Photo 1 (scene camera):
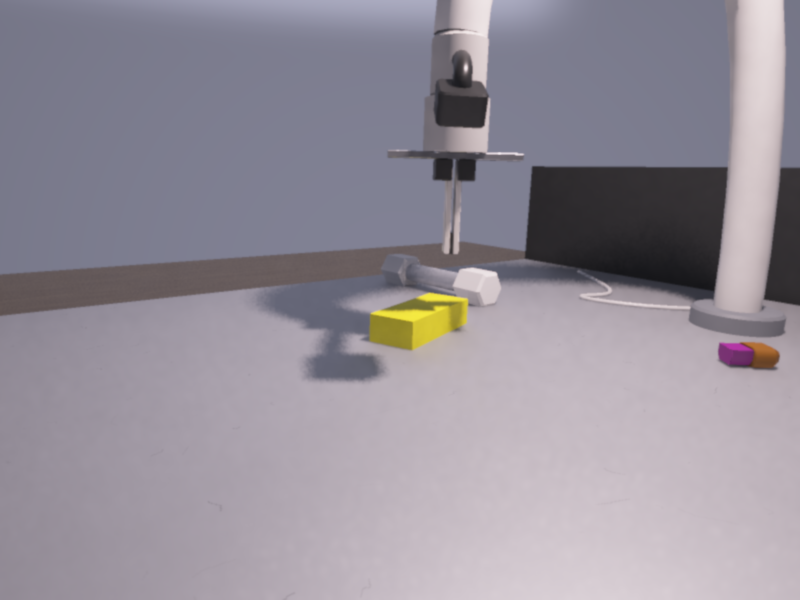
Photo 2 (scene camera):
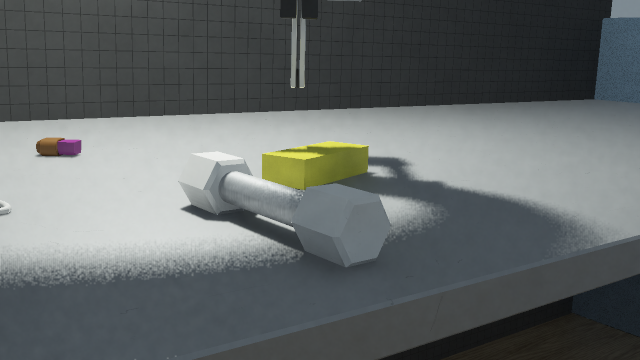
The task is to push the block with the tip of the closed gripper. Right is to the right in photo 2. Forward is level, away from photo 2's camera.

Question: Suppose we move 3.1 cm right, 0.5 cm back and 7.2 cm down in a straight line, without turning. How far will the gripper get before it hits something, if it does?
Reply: About 6.2 cm
